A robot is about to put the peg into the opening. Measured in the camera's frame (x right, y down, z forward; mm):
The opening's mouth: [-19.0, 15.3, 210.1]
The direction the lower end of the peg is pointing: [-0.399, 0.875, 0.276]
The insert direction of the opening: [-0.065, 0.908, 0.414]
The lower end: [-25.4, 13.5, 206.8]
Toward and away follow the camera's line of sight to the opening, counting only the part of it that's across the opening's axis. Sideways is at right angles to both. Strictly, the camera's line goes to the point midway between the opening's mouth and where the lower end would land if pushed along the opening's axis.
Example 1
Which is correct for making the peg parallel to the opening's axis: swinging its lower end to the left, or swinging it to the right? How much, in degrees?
Right, 20°
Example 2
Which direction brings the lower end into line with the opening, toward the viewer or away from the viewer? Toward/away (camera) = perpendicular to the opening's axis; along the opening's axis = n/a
Away
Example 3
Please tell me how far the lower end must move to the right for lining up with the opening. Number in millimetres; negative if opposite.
+7
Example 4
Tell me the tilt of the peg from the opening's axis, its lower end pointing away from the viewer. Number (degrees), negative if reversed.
-5
